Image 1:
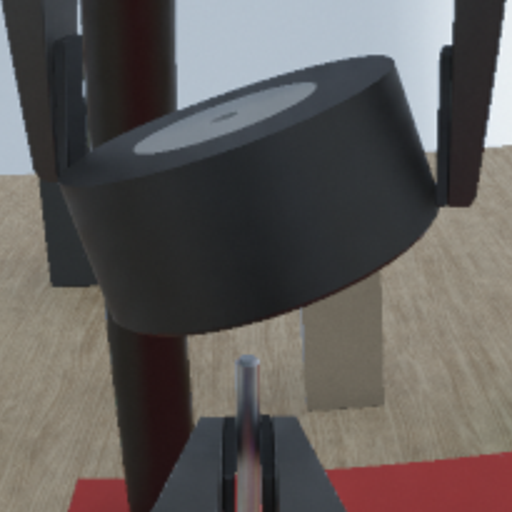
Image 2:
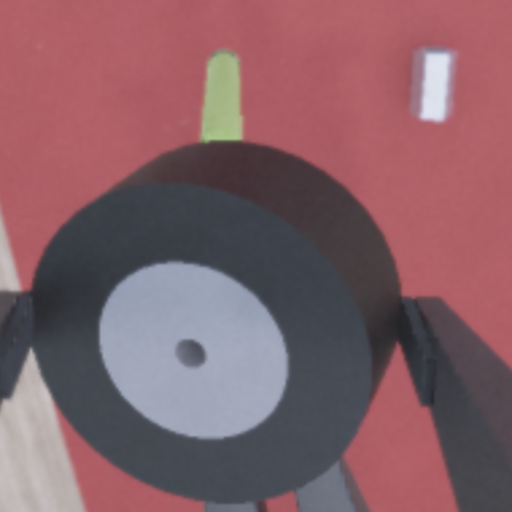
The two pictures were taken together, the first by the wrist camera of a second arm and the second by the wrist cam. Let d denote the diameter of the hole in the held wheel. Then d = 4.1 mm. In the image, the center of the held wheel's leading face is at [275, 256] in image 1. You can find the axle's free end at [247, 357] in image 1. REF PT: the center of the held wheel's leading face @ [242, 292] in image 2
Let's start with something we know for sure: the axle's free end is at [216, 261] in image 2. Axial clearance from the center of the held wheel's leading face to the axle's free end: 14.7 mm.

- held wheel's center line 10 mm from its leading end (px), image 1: [250, 188]

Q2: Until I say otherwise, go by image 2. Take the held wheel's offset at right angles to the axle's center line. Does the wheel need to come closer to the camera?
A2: No.

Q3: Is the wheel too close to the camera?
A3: Yes.
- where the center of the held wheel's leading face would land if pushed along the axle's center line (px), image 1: [276, 356]

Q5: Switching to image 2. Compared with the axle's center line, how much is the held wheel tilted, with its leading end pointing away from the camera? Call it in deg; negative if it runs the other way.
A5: -1

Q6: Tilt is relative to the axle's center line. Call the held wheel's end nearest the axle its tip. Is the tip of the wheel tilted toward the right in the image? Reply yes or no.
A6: yes

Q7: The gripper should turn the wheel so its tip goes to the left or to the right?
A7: So the tip goes to the left.
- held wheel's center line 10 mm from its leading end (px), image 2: [217, 321]
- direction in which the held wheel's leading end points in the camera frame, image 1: [0.33, 0.94, 0.05]
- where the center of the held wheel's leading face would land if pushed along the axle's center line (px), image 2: [241, 255]
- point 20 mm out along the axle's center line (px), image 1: [245, 220]
